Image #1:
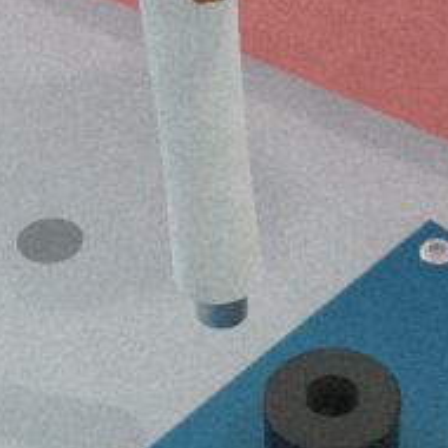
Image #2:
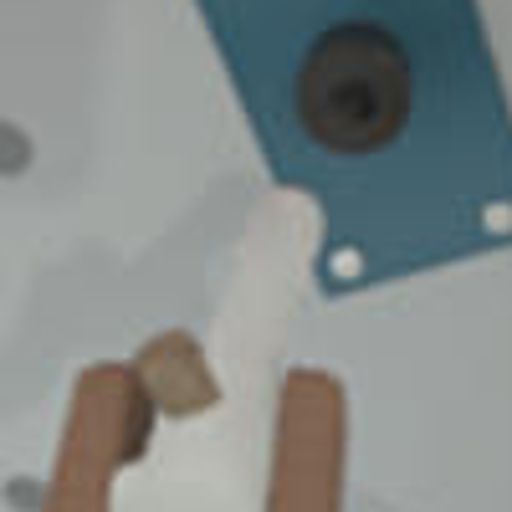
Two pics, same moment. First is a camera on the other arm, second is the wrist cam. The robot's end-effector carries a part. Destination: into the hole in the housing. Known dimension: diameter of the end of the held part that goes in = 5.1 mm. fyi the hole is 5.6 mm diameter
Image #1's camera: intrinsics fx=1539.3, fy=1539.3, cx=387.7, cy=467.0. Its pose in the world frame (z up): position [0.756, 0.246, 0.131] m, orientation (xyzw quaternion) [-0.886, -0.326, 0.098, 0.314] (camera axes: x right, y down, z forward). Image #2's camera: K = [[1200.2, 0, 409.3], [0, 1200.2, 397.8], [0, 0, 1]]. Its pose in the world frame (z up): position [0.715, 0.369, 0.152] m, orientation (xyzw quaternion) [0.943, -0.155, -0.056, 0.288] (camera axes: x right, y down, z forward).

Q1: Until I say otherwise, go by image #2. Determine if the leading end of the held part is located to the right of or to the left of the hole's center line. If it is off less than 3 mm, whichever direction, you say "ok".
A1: left

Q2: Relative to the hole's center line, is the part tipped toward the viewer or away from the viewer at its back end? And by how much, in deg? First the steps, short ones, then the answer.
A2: If it were straight, the part would be seen about 26° from end-on
It's seen about 27° from end-on
Its back end leans 27 - 26 = 1° away from the viewer, so its tip points toward the viewer
Final answer: away, 1 degree

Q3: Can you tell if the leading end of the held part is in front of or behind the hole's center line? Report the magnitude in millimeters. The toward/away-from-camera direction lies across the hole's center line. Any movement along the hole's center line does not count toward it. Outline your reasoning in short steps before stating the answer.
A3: Image #2: tip at (293, 203), hole at (353, 102)
Image #1: tip at (222, 311), hole at (332, 395)
Let g be the gap along the axis, d the offset away from image #2's camera, and s the offset to the right in image #2
s ≈ -4.6 mm
In image #2 it looks 12.5 mm out along the axis: 0.35 g + 0.94 d + 0.04 s = 12.5
In image #1 it looks 8.0 mm out along the axis: 0.66 g - 0.23 d - 0.72 s = 8.0
Solving: g = 10.4 mm, d = 9.6 mm
Final answer: behind, 9.6 mm

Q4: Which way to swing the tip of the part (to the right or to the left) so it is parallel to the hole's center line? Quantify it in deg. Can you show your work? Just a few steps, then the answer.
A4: Tip at (293, 203)
50 mm back along its center line: (211, 465)
If it were straight, that would be at (234, 461)
The difference has a component of 22.3 px to the left
At about 12.23 px/mm, that's 22.3 / 12.23 = 1.8 mm
Its back end leans asin(1.8 / 50) = 2° that way, so its tip points to the right
Final answer: left, 2 degrees
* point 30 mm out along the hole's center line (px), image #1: (333, 166)
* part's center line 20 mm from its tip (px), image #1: (204, 144)
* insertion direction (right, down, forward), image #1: [-0.03, 0.62, 0.78]
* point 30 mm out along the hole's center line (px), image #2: (336, 209)
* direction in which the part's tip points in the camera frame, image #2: [0.06, -0.57, 0.82]
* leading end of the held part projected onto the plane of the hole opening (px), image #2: (301, 167)
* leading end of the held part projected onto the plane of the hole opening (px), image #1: (228, 384)

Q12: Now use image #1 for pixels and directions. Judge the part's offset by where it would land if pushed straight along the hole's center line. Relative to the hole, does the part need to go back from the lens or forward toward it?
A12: Forward toward the lens, 2.0 mm.

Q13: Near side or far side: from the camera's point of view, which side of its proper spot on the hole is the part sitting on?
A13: Far side

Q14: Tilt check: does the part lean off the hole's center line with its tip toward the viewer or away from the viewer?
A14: toward
